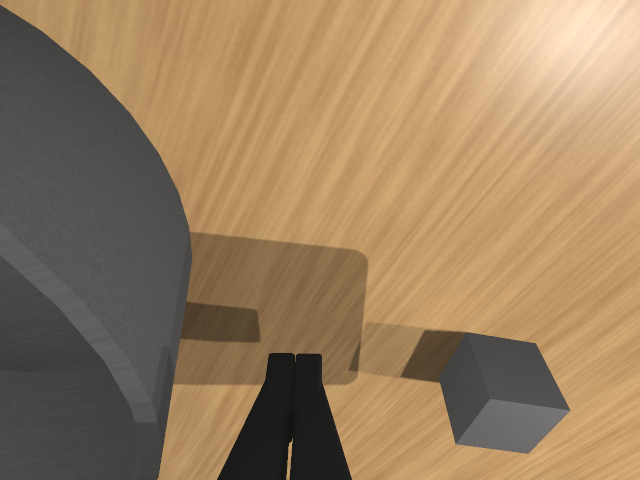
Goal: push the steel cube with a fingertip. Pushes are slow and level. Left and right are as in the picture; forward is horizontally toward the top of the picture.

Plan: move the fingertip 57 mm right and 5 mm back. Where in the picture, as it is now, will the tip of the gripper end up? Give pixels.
[507, 382]

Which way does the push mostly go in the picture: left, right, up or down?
right

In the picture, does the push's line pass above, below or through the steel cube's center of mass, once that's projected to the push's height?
Above it

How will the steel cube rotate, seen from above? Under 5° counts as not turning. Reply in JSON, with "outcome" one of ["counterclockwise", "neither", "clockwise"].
{"outcome": "clockwise"}

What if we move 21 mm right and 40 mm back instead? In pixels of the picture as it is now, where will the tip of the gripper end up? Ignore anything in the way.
[364, 448]

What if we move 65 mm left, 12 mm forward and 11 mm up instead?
[11, 371]

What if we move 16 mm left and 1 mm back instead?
[236, 369]
